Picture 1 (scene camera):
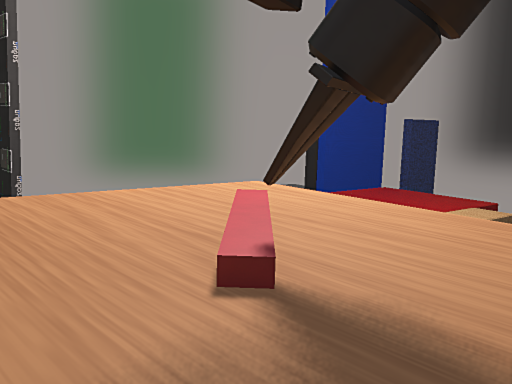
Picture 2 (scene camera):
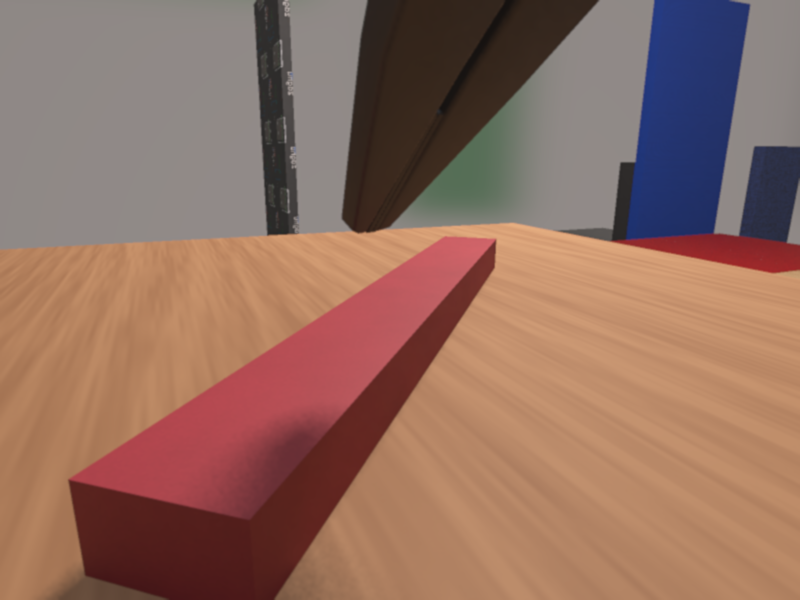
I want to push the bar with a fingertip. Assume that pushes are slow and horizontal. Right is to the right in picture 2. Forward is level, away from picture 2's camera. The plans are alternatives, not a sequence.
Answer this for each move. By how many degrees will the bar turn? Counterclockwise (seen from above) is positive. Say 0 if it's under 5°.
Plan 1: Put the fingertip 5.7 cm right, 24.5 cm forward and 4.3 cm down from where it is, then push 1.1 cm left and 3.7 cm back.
0
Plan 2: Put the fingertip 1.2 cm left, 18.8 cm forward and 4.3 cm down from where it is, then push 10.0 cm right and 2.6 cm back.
-25
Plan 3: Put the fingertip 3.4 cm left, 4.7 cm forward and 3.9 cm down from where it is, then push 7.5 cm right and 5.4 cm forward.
0
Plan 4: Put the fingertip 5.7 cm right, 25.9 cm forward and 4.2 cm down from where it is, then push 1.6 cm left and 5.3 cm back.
0
